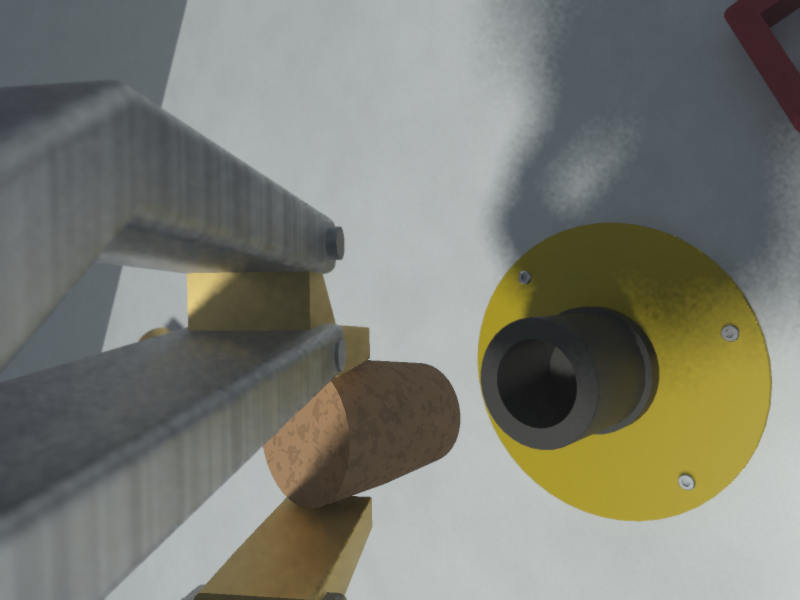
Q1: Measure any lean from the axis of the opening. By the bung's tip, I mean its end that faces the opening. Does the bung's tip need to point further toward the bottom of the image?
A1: No
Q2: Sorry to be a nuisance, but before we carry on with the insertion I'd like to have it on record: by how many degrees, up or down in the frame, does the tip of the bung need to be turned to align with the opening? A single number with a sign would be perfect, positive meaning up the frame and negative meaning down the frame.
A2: +3°
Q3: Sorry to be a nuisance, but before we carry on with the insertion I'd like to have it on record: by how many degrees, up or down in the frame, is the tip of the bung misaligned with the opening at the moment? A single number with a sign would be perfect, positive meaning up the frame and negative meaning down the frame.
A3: -3°
